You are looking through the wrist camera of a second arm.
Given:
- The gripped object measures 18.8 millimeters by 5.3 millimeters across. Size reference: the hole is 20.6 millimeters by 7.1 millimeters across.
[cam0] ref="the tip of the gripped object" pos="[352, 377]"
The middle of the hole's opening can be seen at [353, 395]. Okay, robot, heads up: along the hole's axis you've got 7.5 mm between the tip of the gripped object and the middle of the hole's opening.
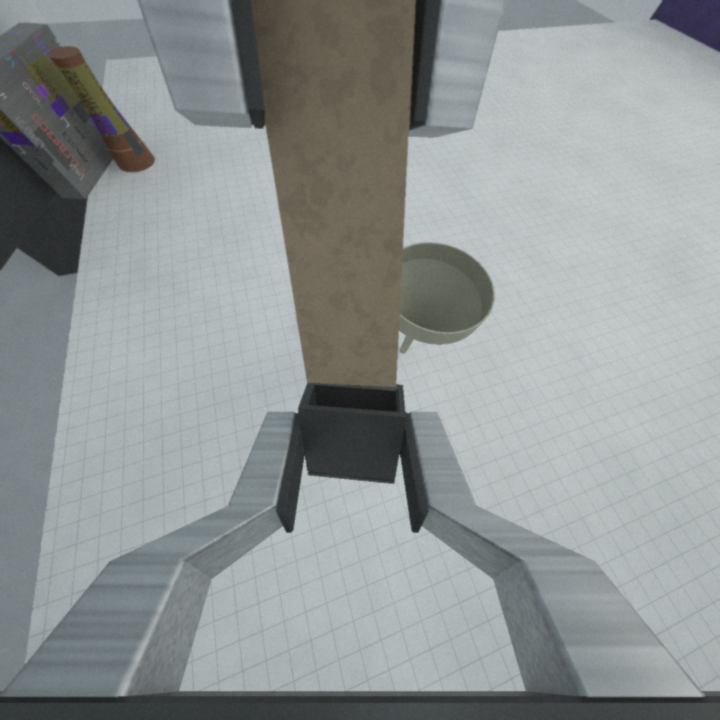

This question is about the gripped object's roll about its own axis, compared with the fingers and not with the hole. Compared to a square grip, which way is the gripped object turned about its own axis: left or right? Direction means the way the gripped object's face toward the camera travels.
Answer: left
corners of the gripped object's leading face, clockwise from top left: [313, 369], [396, 372], [396, 387], [306, 383]
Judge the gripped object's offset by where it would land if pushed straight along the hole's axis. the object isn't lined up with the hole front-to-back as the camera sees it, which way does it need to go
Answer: back, away from the camera
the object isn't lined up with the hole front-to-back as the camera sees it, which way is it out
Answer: forward, toward the camera
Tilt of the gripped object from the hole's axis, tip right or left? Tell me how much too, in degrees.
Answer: right, 3 degrees
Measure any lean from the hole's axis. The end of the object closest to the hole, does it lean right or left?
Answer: It leans right.
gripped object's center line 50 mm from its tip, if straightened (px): [356, 33]
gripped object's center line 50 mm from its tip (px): [334, 46]
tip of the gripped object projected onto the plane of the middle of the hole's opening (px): [352, 403]
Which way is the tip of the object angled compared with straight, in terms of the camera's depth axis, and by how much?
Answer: Toward the camera, 4°
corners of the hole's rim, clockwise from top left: [314, 382], [396, 388], [397, 410], [307, 403]
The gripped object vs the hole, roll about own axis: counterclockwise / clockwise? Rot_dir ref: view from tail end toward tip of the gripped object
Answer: clockwise
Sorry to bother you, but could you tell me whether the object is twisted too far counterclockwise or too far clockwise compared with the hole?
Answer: Clockwise
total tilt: 5 degrees
